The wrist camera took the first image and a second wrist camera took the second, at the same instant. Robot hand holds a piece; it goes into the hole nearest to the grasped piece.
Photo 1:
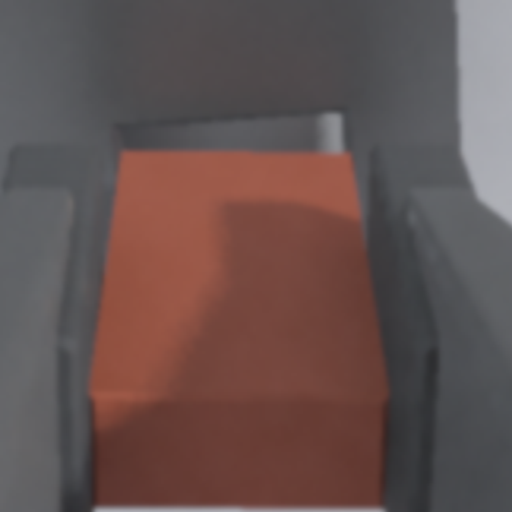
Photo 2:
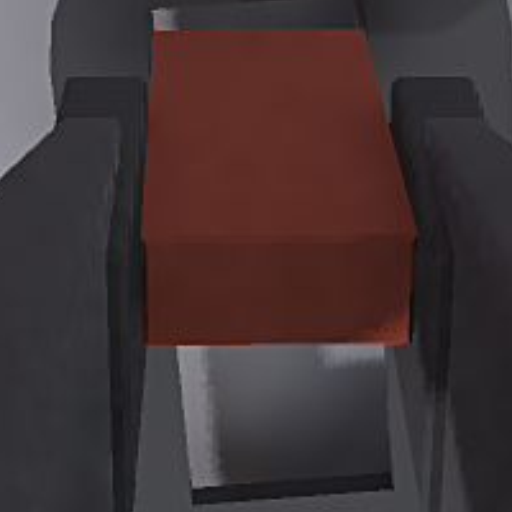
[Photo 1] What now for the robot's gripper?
Twist the piece 5 deg counterclockwise, as seen from its rear end. Then guide it straight in.
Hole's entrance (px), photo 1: (233, 171)
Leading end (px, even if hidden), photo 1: (235, 198)
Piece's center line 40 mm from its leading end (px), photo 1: (237, 414)
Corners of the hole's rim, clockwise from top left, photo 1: (119, 132), (341, 116), (347, 210), (128, 226)
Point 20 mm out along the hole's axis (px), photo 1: (234, 260)
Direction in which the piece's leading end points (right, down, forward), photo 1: [0.02, -0.41, 0.91]
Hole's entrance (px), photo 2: (256, 48)
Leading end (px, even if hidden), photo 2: (257, 72)
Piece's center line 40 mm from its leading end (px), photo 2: (275, 258)
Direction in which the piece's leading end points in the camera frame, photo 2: [-0.02, -0.41, 0.91]
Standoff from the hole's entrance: 6.6 mm
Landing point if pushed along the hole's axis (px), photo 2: (255, 49)
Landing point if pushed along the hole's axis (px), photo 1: (235, 170)
